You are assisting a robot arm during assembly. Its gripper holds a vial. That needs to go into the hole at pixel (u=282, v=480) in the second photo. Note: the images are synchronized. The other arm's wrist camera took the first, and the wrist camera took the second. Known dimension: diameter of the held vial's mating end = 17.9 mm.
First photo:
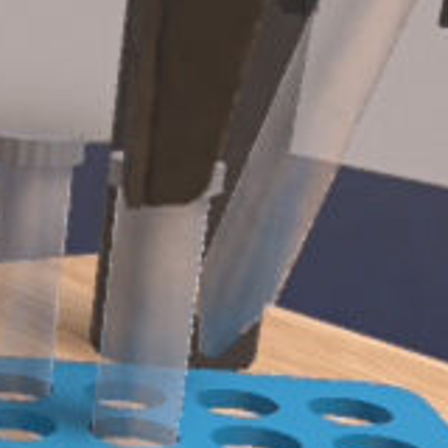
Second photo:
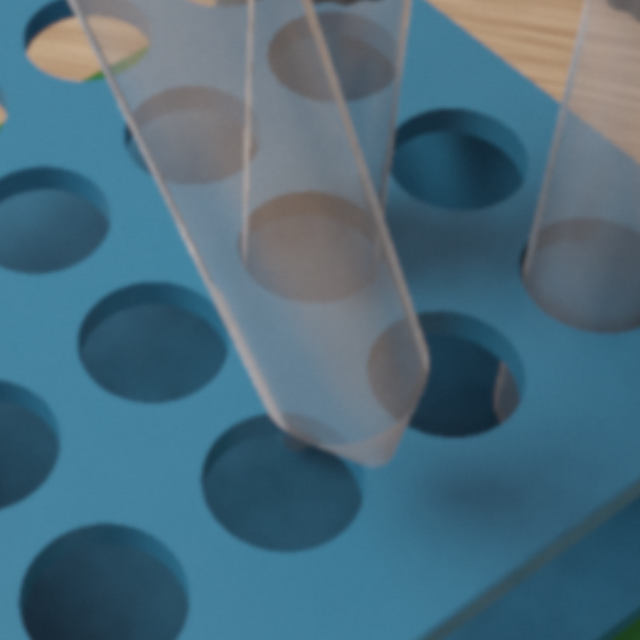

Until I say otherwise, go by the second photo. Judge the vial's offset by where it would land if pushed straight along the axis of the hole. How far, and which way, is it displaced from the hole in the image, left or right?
10.1 mm right
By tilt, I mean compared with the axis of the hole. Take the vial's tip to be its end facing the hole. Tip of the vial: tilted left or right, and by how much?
Right by 16°
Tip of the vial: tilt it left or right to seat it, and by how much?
Left by 16°
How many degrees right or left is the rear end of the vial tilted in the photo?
16° left.
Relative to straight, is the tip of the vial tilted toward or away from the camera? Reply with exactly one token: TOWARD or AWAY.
AWAY
